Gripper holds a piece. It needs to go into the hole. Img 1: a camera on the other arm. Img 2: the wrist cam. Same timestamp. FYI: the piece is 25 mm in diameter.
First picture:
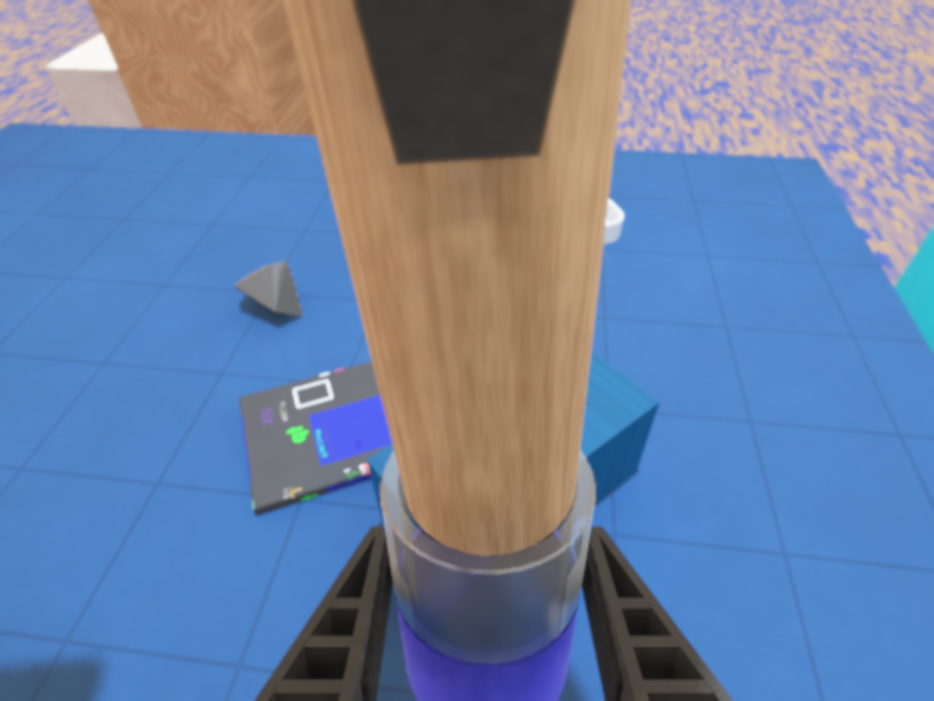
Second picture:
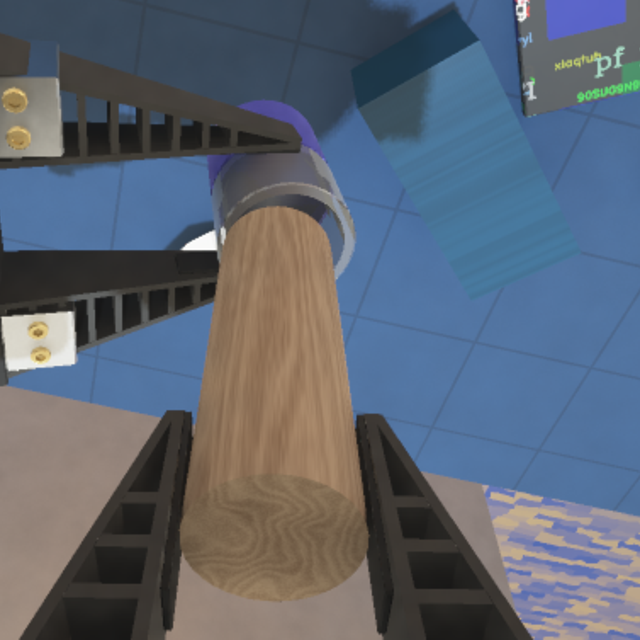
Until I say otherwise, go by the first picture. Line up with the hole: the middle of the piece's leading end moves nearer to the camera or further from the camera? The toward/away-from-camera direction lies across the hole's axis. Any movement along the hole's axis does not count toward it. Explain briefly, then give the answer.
The first picture: leading end at (489, 474), hole at (487, 477)
The second picture: leading end at (276, 255), hole at (286, 246)
Let g be the gap along the axis, d the offset away from the first picture's camera, and s the offset to the right in the first picture
s ≈ 0.3 mm
In the first picture it looks 0.4 mm out along the axis: 0.67 g + 0.74 d = 0.4
In the second picture it looks -2.8 mm across the axis (right is positive): 0.94 d - 0.35 s = -2.8
Solving: g = 3.8 mm, d = -2.9 mm
Final answer: further
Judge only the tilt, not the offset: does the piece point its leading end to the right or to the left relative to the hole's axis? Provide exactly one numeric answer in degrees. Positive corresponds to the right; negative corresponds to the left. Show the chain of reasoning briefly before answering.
Leading end at (489, 474)
30 mm back along its center line: (479, 318)
If it were straight, that would be at (490, 296)
The difference has a component of 11.1 px to the left
At about 8.83 px/mm, that's 11.1 / 8.83 = 1.3 mm
Its tail end leans asin(1.3 / 30) = 2° that way, so its leading end points to the right
Final answer: 2
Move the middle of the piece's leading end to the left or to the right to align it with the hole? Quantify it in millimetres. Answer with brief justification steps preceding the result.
Leading end at (489, 474), hole at (487, 477)
Gap along the axis ≈ 3.8 mm
Pushed straight in, it lands at (489, 492)
Its miss has a component of 1.9 px to the right
Scale that way ≈ 6.59 px/mm
Offset = 1.9 / 6.59 = 0.3 mm
Final answer: left, 0.3 mm
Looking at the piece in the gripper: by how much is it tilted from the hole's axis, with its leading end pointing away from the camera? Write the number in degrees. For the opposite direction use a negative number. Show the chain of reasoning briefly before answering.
Leading end at (489, 474)
30 mm back along its center line: (479, 318)
If it were straight, that would be at (490, 296)
The difference has a component of 19.7 px nearer to the camera
At about 4.59 px/mm, that's 19.7 / 4.59 = 4.3 mm
Its tail end leans asin(4.3 / 30) = 8° that way, so its leading end points further from the camera
Final answer: 8
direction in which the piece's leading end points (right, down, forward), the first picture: [0.06, 0.72, 0.69]
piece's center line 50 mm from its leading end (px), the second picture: (274, 408)
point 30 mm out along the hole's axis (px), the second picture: (308, 328)
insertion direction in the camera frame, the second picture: [-0.11, -0.52, 0.85]
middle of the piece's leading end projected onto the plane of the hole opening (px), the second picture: (274, 246)
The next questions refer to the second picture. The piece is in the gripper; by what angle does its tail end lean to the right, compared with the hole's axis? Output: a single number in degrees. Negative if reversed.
-7
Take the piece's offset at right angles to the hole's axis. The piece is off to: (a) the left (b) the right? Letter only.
a
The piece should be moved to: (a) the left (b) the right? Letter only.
b
